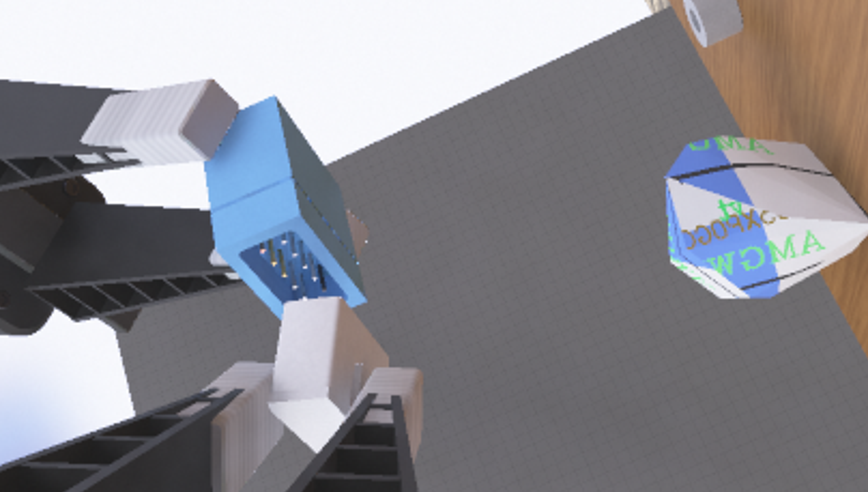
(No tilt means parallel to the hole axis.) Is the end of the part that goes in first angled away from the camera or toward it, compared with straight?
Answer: toward

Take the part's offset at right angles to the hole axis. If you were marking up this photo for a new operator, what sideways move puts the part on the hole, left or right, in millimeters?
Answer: Left, 6 mm

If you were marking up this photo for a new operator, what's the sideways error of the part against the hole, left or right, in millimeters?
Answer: Right, 6 mm

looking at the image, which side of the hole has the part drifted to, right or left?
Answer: right

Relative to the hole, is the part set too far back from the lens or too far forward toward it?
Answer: Too far back from the lens, 2 mm.

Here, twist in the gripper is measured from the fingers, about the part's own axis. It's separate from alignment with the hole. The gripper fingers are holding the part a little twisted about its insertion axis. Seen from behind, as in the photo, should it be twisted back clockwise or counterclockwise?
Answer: Clockwise

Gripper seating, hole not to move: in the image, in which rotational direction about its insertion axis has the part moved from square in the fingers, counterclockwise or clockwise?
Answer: Counterclockwise

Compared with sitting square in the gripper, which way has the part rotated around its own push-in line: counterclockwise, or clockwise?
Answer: It has rotated counterclockwise, by 16 degrees.

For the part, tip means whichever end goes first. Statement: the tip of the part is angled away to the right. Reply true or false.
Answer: true
